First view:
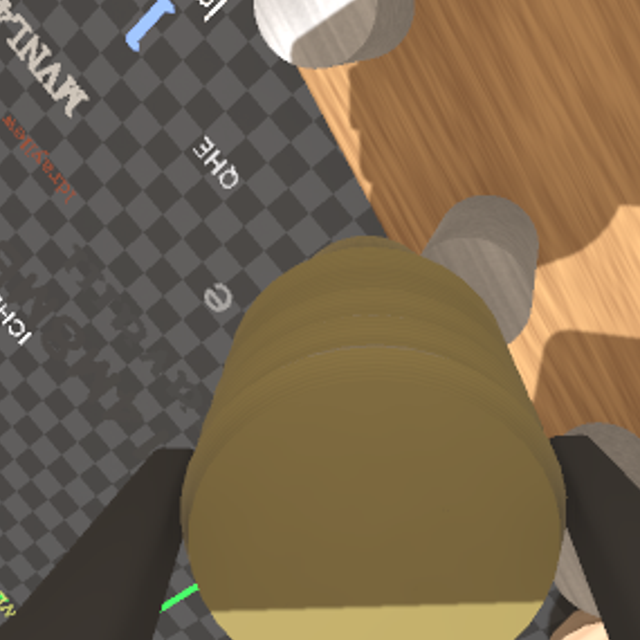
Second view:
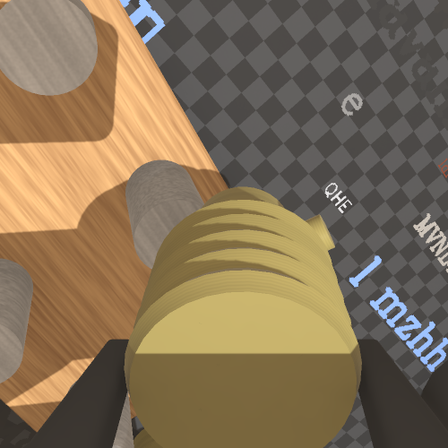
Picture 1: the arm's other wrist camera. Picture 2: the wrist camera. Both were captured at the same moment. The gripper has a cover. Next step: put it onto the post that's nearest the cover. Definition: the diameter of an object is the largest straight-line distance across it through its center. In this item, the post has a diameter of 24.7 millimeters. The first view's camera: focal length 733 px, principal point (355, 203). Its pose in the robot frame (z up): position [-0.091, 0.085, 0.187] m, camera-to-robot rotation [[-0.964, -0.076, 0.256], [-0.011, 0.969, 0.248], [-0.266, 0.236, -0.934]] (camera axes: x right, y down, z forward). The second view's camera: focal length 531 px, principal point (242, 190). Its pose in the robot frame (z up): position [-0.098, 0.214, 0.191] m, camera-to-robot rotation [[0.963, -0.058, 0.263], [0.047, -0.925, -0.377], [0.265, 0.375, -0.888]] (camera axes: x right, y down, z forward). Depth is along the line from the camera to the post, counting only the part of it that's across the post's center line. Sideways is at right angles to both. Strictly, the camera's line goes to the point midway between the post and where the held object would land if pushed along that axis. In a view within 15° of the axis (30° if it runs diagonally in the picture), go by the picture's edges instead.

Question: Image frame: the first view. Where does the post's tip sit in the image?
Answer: (468, 297)

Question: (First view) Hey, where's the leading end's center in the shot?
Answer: (366, 304)

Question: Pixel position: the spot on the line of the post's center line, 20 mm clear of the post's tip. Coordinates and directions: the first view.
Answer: (454, 338)

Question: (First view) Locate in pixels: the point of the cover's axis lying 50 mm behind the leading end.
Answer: (371, 453)

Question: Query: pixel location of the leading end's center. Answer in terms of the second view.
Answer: (242, 231)

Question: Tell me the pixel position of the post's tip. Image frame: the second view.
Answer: (175, 238)

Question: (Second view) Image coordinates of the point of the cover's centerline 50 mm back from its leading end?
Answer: (242, 331)

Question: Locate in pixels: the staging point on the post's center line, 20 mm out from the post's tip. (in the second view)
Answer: (187, 272)

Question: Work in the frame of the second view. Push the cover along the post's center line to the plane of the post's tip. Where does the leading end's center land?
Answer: (239, 226)

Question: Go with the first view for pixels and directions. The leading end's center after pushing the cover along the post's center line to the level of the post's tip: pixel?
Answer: (370, 297)

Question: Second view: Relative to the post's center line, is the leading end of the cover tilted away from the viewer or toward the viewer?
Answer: Away

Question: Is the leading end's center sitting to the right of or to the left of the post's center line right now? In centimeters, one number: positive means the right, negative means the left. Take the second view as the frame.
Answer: 1.92

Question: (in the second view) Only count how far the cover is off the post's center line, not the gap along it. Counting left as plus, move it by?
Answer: 19.2 mm

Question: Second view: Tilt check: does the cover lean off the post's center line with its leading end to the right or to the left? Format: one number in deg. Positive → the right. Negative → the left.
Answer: 14

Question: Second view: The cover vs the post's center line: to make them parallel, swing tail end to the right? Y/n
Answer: Yes
